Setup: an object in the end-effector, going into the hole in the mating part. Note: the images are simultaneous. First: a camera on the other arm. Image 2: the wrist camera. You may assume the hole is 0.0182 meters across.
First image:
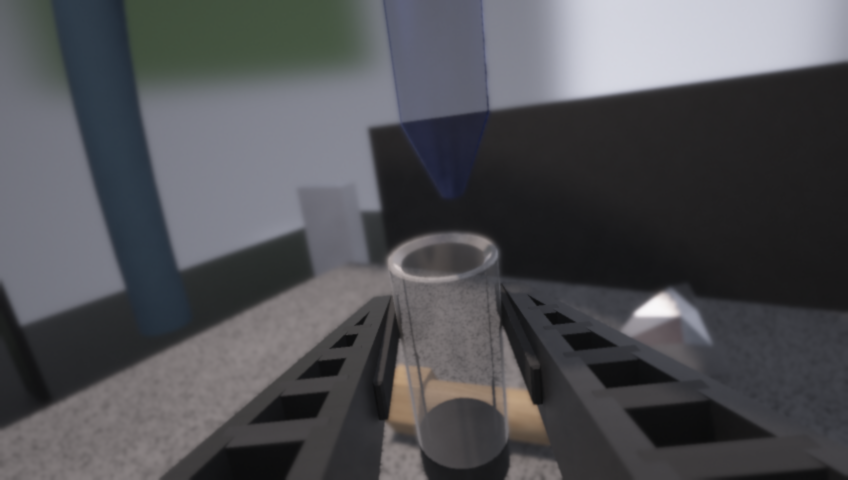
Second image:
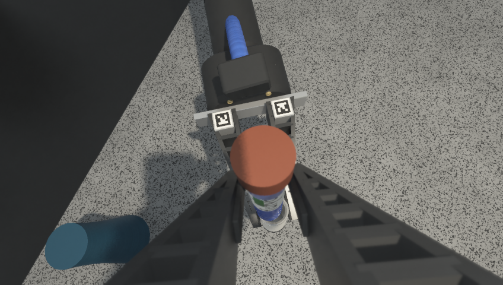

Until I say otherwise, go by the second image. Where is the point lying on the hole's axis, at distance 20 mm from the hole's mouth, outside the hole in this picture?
(273, 204)
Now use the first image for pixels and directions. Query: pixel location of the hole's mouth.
(441, 253)
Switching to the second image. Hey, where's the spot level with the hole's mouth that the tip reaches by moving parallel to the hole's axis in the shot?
(269, 213)
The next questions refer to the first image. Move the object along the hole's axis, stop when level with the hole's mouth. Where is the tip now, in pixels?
(457, 247)
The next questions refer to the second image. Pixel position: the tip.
(269, 211)
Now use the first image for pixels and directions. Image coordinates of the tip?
(452, 195)
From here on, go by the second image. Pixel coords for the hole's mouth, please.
(273, 209)
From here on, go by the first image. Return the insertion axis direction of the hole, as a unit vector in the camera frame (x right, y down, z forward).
[0.12, 0.92, 0.38]
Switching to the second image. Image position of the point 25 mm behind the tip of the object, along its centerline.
(268, 204)
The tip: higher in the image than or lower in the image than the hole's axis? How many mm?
3 mm lower
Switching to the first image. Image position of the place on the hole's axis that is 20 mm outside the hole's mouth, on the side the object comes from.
(430, 161)
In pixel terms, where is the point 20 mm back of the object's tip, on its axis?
(442, 93)
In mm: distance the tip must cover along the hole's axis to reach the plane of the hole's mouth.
12 mm
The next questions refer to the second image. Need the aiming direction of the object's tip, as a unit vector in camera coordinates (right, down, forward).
[0.08, 0.41, 0.91]
